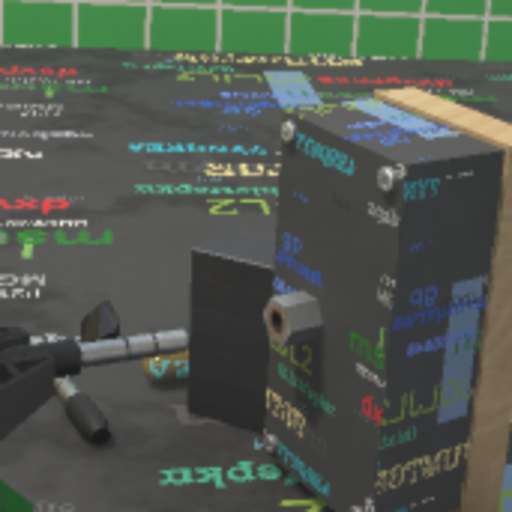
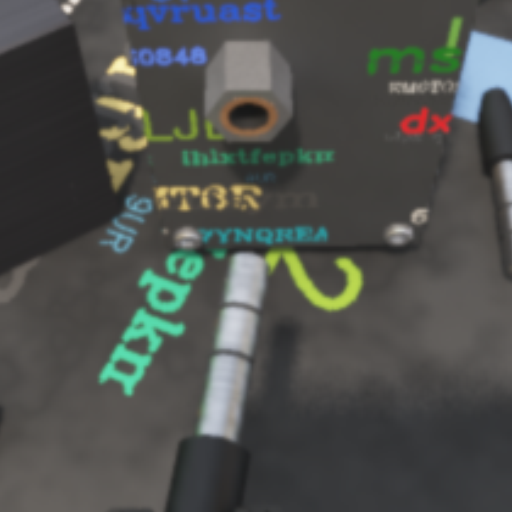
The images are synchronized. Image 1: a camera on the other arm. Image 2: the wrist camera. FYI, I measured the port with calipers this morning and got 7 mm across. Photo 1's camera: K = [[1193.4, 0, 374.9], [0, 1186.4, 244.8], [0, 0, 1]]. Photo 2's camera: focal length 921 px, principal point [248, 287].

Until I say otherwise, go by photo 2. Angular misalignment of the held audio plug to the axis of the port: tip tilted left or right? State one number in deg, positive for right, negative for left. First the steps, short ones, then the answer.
Tip at [250, 260]
30 mm back along its center line: [214, 450]
If it were straight, that would be at [252, 452]
The difference has a component of 38.4 px left
At about 7.58 px/mm, that's 38.4 / 7.58 = 5.1 mm
Its rear end leans asin(5.1 / 30) = 10° that way, so its tip points right
Final answer: 10
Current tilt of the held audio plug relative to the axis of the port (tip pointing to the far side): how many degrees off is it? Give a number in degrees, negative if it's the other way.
-1
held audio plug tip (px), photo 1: [187, 340]
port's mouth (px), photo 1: [276, 322]
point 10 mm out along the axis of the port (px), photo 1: [246, 329]
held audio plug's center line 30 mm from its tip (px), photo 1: [76, 356]
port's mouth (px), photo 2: [248, 116]
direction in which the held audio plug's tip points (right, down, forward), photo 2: [0.16, -0.85, 0.50]
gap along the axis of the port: 28.6 mm
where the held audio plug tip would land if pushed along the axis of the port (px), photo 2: [248, 113]
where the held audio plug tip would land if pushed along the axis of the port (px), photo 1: [277, 319]
